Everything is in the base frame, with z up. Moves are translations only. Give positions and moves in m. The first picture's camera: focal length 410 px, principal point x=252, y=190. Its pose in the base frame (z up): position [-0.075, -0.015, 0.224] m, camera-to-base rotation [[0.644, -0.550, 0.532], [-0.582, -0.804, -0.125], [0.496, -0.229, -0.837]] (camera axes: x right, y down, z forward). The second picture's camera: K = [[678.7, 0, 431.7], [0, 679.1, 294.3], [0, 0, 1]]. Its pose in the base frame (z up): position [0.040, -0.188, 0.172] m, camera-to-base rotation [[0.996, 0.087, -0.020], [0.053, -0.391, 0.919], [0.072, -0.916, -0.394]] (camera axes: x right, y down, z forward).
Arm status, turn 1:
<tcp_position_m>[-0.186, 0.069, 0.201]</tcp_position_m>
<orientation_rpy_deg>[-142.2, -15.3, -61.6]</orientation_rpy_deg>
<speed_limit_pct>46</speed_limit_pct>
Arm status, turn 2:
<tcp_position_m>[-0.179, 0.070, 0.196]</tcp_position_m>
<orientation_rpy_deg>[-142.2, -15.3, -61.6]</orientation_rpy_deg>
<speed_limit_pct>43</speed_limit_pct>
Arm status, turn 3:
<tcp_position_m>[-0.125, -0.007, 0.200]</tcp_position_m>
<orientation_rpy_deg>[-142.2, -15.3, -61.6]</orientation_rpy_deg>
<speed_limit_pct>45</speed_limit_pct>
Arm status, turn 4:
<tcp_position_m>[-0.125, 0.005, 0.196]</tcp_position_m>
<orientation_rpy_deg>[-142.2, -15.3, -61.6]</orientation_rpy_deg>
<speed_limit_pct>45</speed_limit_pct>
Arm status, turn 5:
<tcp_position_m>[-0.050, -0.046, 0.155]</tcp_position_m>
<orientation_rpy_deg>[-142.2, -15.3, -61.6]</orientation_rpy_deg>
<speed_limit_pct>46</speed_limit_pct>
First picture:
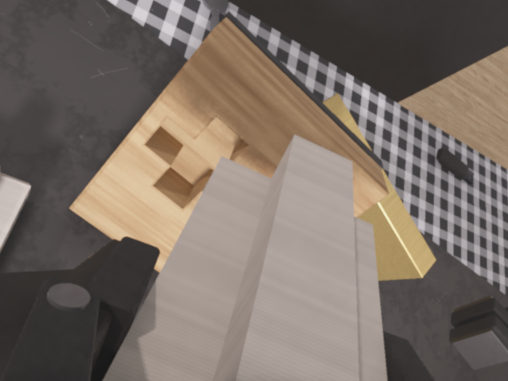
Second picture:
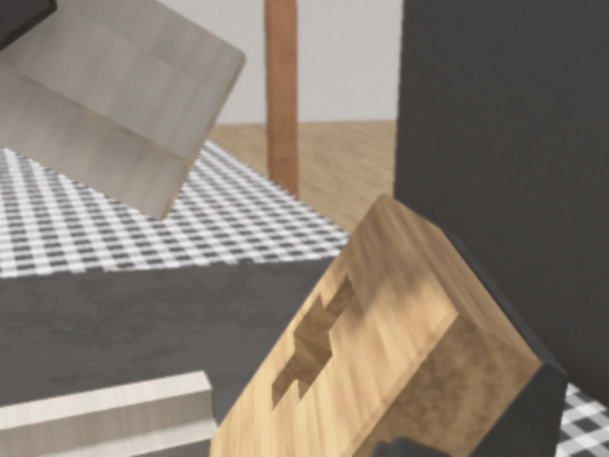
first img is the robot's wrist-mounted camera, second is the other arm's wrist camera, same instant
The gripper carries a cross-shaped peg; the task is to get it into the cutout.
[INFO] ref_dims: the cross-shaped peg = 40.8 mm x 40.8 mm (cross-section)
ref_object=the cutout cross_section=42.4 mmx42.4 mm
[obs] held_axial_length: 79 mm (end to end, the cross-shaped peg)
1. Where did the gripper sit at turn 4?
[-0.125, 0.005, 0.196]
